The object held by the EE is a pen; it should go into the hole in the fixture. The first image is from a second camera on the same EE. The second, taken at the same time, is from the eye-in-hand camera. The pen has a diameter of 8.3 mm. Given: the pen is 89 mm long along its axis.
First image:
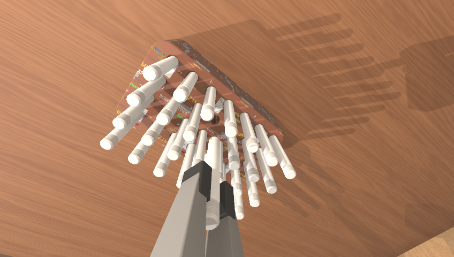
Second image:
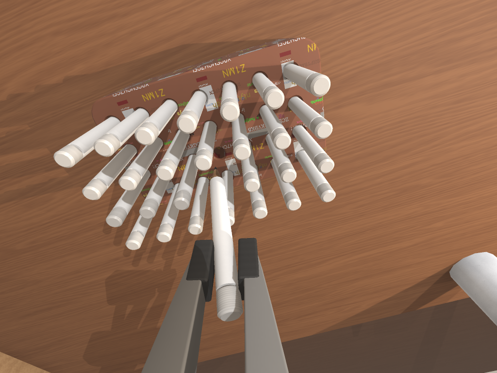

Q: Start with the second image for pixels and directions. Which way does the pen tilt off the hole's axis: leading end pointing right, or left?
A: left

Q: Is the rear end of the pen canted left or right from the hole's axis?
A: right

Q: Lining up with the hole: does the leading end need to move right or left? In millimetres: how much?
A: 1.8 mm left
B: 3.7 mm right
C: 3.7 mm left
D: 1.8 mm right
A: D

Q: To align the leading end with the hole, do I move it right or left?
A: right

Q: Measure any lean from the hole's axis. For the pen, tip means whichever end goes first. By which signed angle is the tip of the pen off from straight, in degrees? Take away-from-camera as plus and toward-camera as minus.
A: -3.3°

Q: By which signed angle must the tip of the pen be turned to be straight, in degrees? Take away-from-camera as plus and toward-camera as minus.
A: +3.3°
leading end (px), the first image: (215, 133)
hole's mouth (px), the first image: (215, 120)
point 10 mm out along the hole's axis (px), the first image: (214, 125)
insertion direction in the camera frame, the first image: [-0.03, -0.46, 0.89]
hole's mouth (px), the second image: (219, 153)
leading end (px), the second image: (215, 167)
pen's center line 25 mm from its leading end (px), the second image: (217, 191)
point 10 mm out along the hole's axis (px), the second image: (218, 159)
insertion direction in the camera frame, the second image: [-0.08, -0.54, 0.84]
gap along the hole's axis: 22.1 mm
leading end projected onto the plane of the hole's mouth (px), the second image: (216, 152)
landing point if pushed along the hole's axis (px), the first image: (215, 122)
